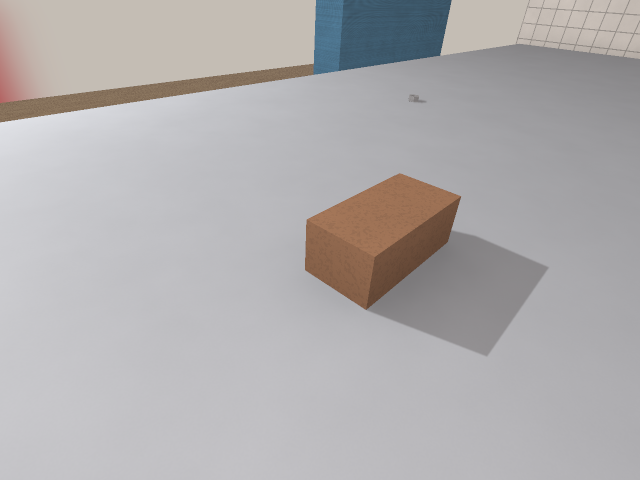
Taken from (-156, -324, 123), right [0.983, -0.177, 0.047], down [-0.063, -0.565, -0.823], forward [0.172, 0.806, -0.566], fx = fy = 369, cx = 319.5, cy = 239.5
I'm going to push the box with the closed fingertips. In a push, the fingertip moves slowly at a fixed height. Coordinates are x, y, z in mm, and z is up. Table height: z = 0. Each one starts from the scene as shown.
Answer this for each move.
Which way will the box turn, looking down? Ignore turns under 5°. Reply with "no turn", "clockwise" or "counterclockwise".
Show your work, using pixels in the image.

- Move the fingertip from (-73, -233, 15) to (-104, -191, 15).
Center of mass: (385, 232)
Path: (469, 317) to (366, 260)
Looking along the push, its line passes 27 mm left of the center of mass.
Pushing on the left turns it clockwise.
Answer: clockwise

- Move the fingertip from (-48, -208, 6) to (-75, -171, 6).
Center of mass: (385, 232)
Path: (486, 288) to (404, 248)
Looking along the push, its line passes 8 mm right of the center of mass.
Pushing on the right turns it counterclockwise.
Answer: counterclockwise

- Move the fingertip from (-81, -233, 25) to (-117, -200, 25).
Center of mass: (385, 232)
Path: (458, 302) to (346, 255)
Looking along the push, its line passes 43 mm left of the center of mass.
Pushing on the left turns it clockwise.
Answer: clockwise
